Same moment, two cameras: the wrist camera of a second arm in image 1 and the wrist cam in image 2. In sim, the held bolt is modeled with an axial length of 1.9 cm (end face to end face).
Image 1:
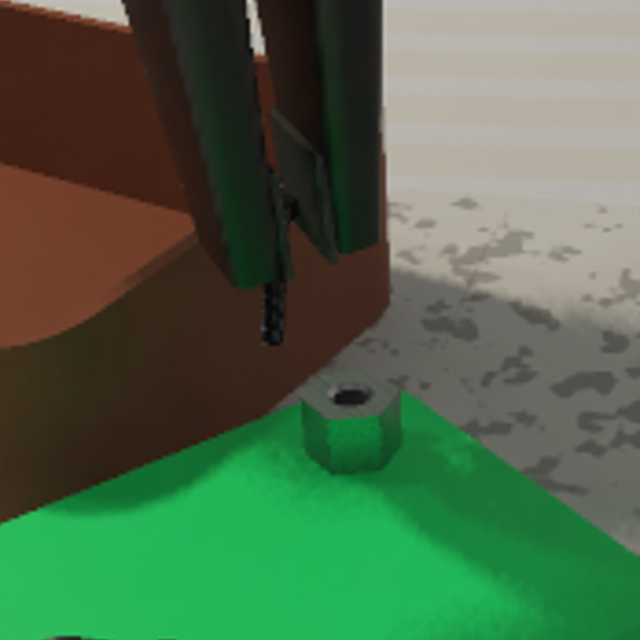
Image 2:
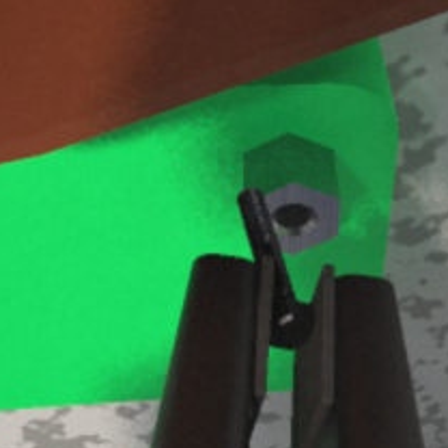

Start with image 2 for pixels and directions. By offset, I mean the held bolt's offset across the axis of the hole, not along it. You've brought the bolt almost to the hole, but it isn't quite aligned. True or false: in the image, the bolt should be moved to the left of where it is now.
False
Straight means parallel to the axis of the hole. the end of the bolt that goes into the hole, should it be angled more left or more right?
right
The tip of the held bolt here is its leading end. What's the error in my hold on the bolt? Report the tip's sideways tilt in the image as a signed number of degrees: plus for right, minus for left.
-10°
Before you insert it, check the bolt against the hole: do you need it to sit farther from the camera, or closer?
Farther
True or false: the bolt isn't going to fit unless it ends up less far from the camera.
False
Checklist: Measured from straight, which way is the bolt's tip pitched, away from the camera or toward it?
The tip is pitched 2° away from the camera.
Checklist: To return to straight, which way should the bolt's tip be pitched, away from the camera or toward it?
The tip should be pitched 2° toward the camera.
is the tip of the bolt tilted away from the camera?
yes
